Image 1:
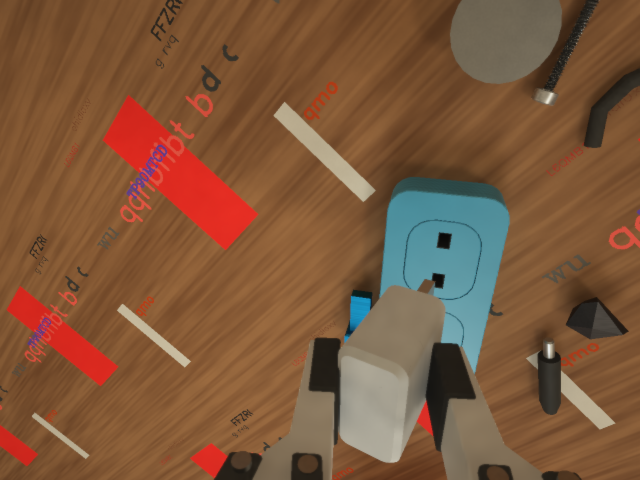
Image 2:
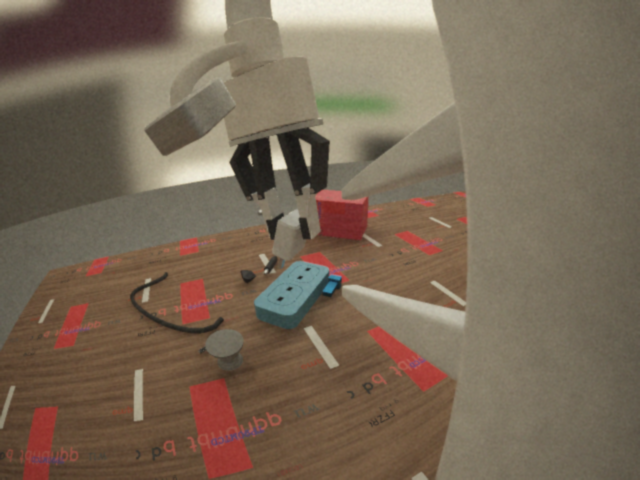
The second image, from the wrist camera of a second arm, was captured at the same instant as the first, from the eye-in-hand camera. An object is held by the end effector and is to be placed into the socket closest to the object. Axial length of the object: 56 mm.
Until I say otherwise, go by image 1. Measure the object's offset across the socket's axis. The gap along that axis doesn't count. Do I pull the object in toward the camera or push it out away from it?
Push it out away from the camera, 2 mm.

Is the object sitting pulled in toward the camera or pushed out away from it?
Pulled in toward the camera, 2 mm.

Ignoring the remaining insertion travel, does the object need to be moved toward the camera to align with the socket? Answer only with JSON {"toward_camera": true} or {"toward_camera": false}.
{"toward_camera": false}

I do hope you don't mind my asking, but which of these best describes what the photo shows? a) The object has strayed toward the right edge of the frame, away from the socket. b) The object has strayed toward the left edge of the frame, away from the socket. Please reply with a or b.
b

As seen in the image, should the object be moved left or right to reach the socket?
Right

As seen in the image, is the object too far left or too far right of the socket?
Too far left

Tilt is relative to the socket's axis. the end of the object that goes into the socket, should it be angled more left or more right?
left

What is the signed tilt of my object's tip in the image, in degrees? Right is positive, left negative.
15.7°
